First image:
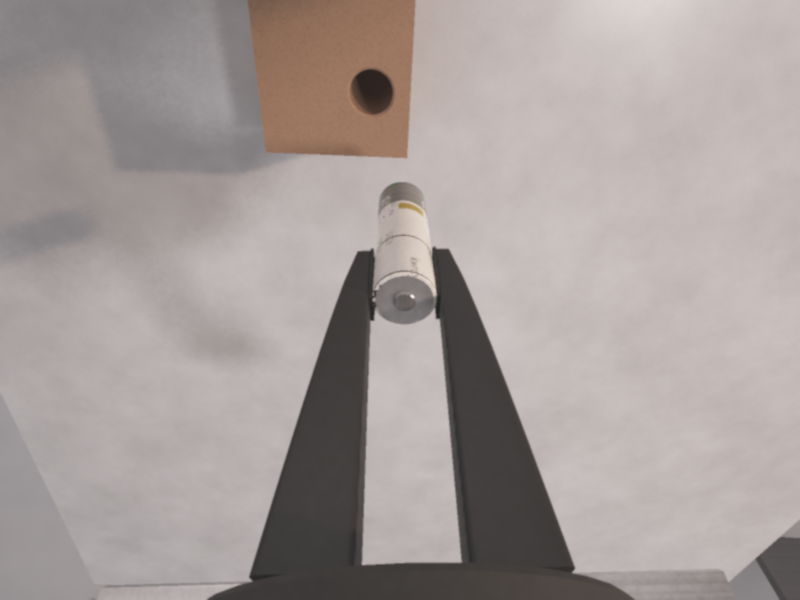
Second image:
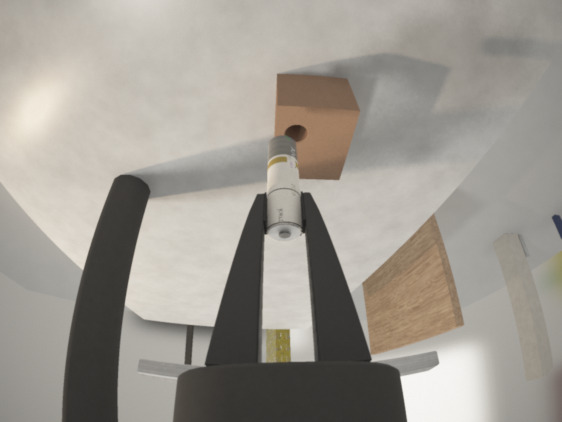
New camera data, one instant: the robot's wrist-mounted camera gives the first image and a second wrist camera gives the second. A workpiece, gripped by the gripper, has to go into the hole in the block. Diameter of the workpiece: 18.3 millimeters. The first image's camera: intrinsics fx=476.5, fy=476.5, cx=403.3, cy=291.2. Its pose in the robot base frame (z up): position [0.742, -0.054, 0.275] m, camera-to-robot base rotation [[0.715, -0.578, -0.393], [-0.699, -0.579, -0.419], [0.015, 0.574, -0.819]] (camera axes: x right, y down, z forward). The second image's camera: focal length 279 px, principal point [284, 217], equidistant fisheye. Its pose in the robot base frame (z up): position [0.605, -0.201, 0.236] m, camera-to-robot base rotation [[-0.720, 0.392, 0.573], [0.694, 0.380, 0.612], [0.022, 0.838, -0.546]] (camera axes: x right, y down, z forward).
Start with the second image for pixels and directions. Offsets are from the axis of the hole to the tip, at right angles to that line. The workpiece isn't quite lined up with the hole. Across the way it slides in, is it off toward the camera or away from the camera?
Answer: toward
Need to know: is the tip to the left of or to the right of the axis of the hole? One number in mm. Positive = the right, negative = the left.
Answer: -10.8
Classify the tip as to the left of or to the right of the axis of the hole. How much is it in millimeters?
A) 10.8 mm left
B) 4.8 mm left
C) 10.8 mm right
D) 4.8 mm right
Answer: A
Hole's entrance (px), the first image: [371, 93]
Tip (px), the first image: [401, 203]
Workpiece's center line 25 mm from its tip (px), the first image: [402, 233]
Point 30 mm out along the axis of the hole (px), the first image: [368, 111]
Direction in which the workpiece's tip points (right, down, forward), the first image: [-0.01, -0.57, 0.82]
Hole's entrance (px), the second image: [296, 134]
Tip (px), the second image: [282, 145]
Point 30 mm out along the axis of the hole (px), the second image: [298, 159]
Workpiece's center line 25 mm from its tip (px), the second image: [283, 174]
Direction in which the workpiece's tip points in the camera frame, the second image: [-0.02, -0.84, 0.55]
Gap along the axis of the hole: 48.2 mm
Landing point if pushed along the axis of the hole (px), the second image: [281, 104]
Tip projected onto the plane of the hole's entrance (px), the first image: [400, 160]
